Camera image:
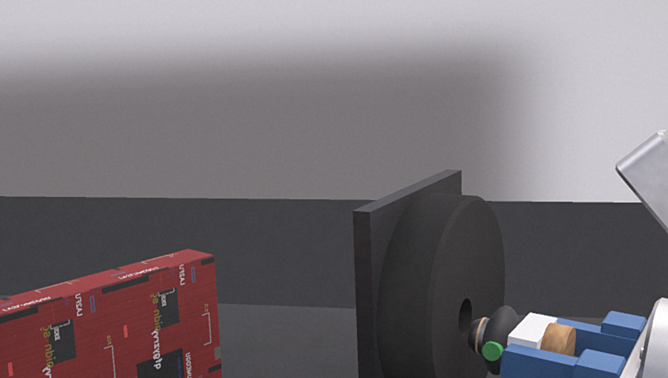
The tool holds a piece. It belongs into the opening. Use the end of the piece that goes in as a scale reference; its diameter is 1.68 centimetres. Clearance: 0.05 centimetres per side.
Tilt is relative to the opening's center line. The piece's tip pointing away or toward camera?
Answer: toward
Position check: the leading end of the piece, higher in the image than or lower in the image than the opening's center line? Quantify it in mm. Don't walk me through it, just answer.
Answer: Lower, 7.2 mm
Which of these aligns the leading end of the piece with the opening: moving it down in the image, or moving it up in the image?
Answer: Up
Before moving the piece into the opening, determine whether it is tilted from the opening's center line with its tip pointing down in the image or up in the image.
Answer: Up
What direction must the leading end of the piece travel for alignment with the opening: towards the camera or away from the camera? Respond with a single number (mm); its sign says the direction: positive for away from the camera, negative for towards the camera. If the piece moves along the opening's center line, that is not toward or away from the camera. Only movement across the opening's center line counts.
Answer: +8.3
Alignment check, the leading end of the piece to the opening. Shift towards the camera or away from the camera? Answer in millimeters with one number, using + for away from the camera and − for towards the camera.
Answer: +8.3
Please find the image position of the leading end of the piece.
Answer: [472, 333]
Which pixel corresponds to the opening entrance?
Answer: [465, 317]
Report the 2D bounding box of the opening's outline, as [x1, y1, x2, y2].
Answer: [458, 298, 471, 335]
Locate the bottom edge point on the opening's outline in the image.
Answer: [463, 335]
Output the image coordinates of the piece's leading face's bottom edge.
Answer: [469, 347]
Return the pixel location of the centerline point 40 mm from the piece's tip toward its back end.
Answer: [560, 353]
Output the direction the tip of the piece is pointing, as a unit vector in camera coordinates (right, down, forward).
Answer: [-0.89, -0.14, 0.43]
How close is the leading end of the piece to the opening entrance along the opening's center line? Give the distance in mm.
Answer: 7.4 mm
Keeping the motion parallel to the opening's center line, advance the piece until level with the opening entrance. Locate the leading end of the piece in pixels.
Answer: [457, 331]
